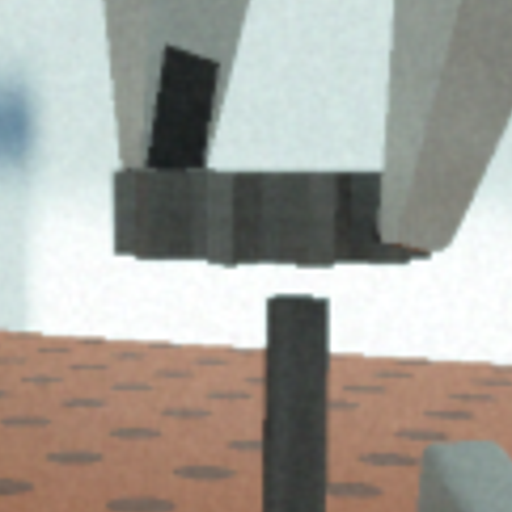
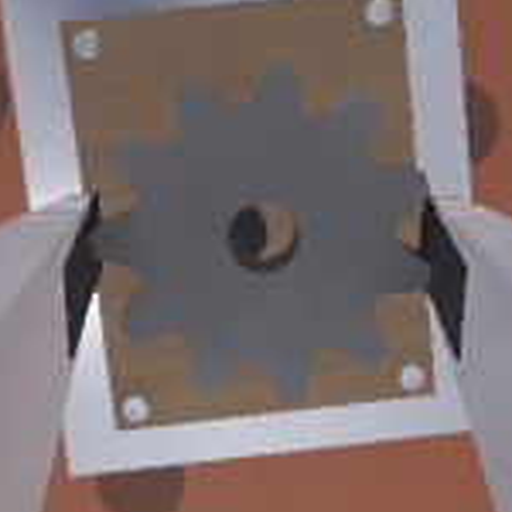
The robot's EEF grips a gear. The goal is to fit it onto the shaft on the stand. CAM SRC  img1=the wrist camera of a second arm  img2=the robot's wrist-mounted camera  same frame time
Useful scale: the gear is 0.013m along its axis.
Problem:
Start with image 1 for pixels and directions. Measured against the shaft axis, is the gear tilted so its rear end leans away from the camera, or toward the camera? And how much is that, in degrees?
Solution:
1 deg toward
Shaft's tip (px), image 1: (297, 297)
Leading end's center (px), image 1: (268, 255)
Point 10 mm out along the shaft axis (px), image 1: (298, 233)
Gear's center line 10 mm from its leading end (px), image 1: (269, 192)
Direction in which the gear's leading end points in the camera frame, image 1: [0.00, 0.99, 0.11]
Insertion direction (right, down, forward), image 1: [0.00, 1.00, 0.09]
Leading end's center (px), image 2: (261, 224)
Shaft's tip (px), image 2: (236, 234)
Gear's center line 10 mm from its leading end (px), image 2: (263, 234)
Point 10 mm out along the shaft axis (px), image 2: (238, 245)
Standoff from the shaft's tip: 0.0065 m
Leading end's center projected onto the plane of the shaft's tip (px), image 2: (260, 218)
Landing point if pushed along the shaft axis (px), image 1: (267, 296)
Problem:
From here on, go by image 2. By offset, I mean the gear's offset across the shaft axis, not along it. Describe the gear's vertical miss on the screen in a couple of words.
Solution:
Too far up
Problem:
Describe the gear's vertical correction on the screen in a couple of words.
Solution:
Move it down
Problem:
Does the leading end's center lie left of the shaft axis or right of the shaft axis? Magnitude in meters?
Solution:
0.0037 m right
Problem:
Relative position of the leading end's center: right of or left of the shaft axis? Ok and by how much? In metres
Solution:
0.0037 m right
